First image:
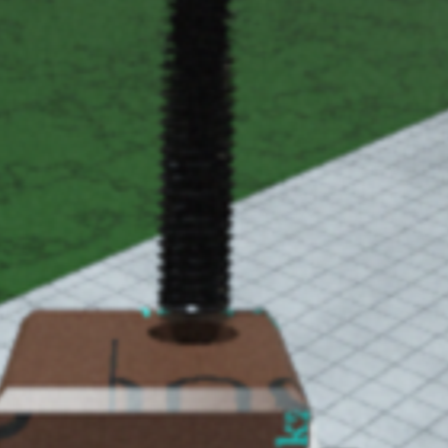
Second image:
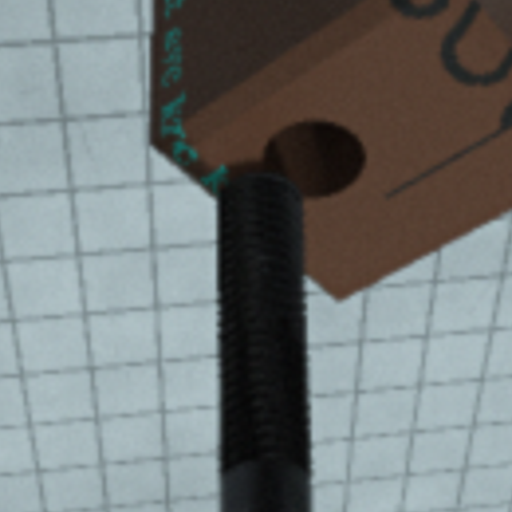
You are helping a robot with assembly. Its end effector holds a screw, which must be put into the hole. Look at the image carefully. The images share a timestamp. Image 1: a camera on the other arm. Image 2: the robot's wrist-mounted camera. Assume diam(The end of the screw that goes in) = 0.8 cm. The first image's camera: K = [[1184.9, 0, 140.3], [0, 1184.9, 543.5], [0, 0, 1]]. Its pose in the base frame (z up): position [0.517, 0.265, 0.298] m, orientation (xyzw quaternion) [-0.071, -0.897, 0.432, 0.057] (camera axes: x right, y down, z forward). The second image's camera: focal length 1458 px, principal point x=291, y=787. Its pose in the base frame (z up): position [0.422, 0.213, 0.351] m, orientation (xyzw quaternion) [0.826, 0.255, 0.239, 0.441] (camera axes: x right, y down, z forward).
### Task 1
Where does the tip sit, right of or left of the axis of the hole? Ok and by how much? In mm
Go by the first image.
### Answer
0.0 mm

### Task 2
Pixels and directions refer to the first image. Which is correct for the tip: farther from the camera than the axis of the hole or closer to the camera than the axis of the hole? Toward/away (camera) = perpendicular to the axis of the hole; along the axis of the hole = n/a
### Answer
farther

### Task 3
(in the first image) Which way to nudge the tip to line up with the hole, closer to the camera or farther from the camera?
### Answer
closer
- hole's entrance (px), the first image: x=193, y=332
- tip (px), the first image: x=193, y=305
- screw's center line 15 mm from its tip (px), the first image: x=196, y=153
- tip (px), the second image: x=259, y=201
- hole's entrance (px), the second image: x=313, y=160
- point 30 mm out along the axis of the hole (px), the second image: x=324, y=455
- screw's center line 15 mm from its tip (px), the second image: x=262, y=341
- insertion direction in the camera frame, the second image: [-0.02, -0.94, 0.35]
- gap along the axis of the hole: 1.2 mm
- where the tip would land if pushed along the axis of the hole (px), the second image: x=259, y=190
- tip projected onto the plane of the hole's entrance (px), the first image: x=193, y=317

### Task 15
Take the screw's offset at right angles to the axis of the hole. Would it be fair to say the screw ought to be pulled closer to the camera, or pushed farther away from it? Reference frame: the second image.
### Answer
pulled

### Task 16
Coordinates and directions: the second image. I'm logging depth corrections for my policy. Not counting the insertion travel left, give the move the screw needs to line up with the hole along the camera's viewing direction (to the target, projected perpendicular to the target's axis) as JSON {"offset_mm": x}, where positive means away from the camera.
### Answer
{"offset_mm": -3.4}
